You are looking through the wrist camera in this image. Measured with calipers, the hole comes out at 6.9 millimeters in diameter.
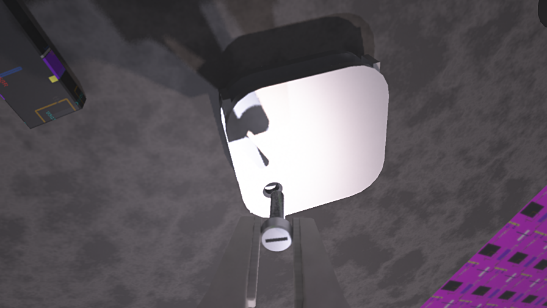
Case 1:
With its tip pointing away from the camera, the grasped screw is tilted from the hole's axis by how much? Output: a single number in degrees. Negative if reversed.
13
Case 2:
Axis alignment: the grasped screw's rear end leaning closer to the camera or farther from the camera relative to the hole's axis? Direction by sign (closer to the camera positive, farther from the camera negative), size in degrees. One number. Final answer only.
13
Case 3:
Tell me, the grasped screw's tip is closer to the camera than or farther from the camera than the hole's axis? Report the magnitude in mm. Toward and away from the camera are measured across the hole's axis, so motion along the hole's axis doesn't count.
closer, 7.5 mm
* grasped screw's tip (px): (277, 196)
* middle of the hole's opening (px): (272, 190)
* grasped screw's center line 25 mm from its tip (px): (276, 234)
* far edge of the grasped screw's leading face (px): (279, 201)
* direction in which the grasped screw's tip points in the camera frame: [0.02, -0.44, 0.90]
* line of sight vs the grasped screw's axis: 33 deg
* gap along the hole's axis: 12.6 mm
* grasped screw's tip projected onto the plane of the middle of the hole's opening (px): (270, 177)
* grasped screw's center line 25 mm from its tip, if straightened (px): (296, 240)
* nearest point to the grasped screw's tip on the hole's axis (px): (280, 208)
